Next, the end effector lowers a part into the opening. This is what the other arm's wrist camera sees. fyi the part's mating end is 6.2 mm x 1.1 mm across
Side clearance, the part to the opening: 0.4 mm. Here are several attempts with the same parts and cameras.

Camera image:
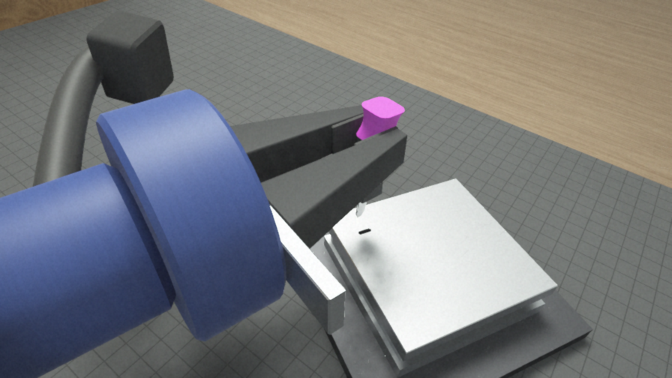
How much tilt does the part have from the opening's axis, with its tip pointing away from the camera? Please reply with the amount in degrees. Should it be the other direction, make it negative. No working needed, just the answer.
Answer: -5

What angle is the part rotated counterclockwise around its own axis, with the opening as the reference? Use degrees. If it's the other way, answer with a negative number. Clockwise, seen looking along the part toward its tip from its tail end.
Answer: 17

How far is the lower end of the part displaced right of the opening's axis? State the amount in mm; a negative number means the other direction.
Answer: -4.1

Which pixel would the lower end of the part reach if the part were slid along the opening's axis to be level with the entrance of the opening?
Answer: (357,230)

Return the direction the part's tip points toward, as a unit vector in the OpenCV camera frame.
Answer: [-0.13, 0.77, 0.63]

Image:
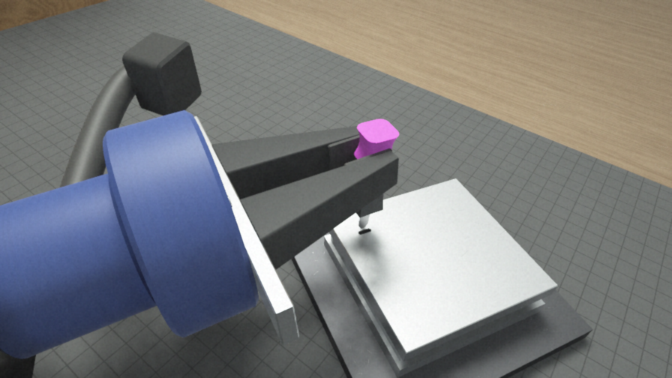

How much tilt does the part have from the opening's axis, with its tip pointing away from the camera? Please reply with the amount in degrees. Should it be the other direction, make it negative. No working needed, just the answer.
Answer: 0

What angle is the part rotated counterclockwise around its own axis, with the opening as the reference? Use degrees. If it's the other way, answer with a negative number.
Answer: 2

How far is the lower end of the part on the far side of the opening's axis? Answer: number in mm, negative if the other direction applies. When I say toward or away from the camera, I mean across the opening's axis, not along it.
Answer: 1.9

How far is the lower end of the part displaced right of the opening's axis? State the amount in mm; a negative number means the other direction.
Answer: -1.4

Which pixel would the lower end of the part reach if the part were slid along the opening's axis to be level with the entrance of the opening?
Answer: (362,228)

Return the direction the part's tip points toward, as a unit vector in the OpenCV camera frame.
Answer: [-0.06, 0.73, 0.68]

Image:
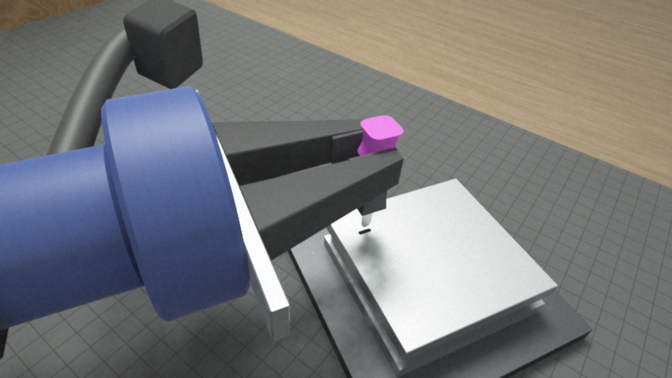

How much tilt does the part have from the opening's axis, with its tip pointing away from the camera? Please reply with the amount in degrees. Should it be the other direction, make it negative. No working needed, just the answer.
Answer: 0

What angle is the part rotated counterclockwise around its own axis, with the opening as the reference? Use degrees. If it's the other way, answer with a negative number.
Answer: 0

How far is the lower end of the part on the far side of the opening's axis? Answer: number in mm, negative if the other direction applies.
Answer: 0.0

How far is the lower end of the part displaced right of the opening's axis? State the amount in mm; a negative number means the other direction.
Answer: 0.0

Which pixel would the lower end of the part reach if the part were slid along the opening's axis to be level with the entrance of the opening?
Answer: (364,231)

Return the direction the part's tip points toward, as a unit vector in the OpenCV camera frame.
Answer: [-0.06, 0.73, 0.68]

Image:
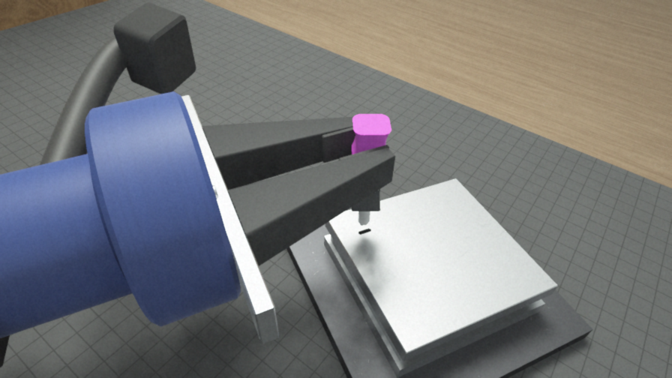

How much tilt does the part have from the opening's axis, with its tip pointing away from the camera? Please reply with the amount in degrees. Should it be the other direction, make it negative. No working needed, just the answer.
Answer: 1

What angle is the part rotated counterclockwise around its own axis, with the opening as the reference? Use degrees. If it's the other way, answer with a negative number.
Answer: -24

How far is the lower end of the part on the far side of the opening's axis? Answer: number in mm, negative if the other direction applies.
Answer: -0.9

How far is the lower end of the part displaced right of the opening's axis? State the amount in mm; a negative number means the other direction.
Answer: -1.2

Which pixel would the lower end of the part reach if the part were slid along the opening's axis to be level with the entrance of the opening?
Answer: (362,232)

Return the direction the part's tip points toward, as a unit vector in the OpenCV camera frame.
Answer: [-0.01, 0.73, 0.69]
